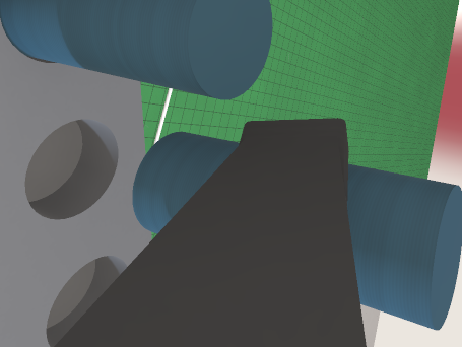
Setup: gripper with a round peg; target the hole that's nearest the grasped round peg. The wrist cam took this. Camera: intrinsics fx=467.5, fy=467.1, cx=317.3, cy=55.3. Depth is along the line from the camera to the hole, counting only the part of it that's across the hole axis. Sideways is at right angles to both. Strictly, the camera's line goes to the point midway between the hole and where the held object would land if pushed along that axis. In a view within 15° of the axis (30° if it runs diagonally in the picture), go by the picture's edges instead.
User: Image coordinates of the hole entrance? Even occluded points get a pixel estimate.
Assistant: [76, 168]
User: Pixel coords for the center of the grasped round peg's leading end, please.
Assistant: [173, 181]
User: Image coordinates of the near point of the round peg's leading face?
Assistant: [138, 167]
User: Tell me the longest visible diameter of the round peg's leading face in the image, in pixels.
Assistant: 105
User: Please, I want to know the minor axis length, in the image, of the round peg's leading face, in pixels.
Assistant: 68
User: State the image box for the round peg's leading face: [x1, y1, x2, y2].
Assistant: [132, 131, 206, 232]
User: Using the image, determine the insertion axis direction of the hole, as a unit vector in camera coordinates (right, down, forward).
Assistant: [-0.88, -0.14, 0.45]
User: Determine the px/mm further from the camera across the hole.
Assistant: 4.3
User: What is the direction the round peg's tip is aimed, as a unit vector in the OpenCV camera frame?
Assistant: [-0.88, -0.07, 0.47]
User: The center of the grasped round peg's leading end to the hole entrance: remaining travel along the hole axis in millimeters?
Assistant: 19 mm
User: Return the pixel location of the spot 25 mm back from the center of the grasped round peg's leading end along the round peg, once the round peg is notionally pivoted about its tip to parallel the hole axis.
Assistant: [289, 221]
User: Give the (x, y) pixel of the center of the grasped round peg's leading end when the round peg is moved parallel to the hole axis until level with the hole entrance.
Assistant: [104, 157]
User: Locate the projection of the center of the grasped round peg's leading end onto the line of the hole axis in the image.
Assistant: [146, 195]
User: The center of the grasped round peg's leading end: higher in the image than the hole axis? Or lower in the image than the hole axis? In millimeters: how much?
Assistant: 4 mm higher
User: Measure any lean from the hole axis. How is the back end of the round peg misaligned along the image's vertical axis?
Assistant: Tilted up
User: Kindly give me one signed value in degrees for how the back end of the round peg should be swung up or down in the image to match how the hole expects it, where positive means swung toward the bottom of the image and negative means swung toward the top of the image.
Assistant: +3.0°
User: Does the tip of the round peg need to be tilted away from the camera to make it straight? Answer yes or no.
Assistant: no
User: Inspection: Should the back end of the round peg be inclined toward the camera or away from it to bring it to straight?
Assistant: The back end should be inclined 2.6° away from the camera.
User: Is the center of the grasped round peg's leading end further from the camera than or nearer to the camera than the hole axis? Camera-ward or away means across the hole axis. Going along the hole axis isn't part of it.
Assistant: Further
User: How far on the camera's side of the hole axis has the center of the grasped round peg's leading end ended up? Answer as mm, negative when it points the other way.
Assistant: -5
